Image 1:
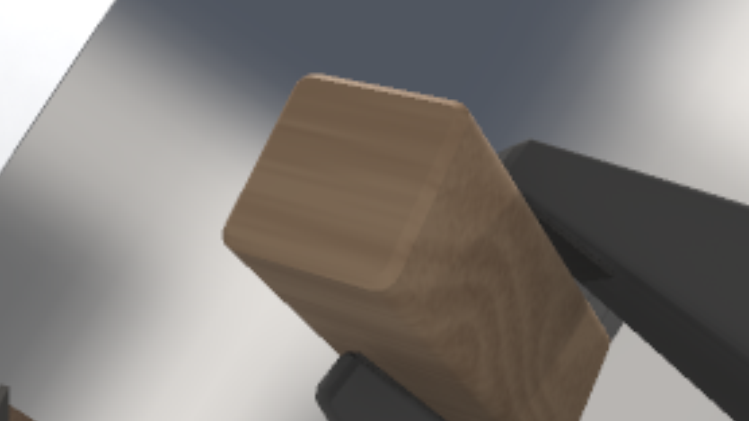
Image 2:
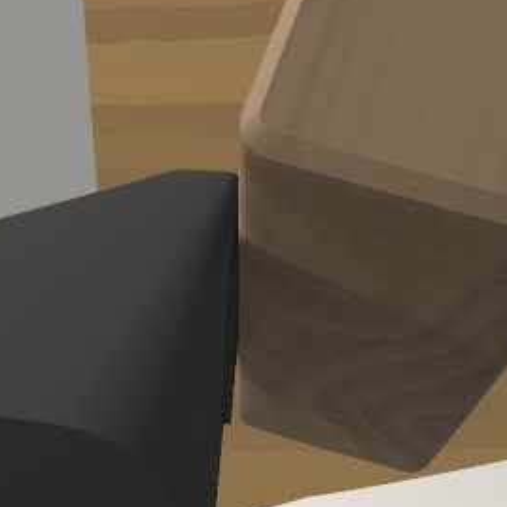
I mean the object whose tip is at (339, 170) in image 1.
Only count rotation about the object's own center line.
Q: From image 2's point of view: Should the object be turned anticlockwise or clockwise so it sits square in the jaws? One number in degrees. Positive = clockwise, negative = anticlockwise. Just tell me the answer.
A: -15
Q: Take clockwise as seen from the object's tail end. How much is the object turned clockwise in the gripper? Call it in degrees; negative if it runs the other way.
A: +15
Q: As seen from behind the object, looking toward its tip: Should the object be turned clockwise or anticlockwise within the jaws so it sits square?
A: Anticlockwise
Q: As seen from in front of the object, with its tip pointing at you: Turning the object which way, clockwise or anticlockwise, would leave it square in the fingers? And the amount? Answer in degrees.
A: Clockwise, 15°
